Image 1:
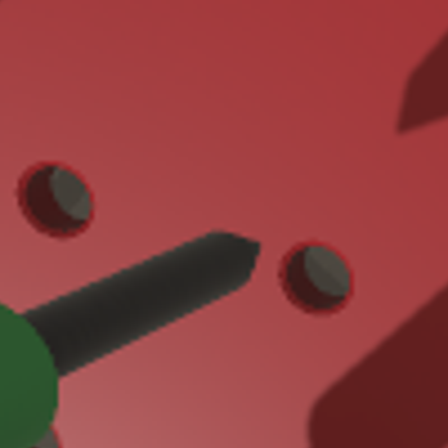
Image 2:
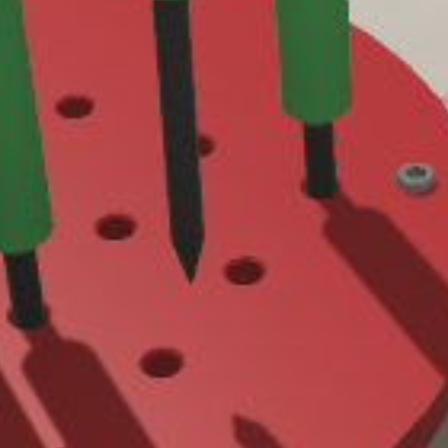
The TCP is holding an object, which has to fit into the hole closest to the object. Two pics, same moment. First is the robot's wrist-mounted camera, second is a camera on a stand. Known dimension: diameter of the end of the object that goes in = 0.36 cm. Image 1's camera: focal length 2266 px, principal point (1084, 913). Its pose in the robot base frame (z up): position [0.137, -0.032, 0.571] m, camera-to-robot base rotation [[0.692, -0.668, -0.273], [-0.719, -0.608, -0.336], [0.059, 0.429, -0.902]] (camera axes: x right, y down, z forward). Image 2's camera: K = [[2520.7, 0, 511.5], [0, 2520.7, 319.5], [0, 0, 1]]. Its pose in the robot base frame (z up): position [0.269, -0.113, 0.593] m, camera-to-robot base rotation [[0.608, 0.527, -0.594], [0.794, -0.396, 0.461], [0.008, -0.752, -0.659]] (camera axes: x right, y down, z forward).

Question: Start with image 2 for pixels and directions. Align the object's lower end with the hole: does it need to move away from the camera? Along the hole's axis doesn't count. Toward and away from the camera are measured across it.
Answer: Yes

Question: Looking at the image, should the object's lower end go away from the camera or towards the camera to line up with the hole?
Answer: Away

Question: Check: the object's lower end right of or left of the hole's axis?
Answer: Right

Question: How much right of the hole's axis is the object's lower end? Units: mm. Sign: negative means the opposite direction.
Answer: 3.9

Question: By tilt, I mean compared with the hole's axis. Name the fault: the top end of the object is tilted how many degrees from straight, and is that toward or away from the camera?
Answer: 6 degrees away from the camera
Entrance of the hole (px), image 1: (316, 278)
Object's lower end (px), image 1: (257, 245)
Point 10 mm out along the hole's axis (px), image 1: (278, 306)
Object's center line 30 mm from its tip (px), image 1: (32, 349)
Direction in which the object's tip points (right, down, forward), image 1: [0.05, -0.44, 0.90]
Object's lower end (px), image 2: (190, 281)
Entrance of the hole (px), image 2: (161, 362)
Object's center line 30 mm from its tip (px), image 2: (172, 25)
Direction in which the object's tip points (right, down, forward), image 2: [-0.01, 0.82, 0.57]
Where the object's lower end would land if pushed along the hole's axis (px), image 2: (199, 365)
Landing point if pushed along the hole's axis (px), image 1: (305, 216)
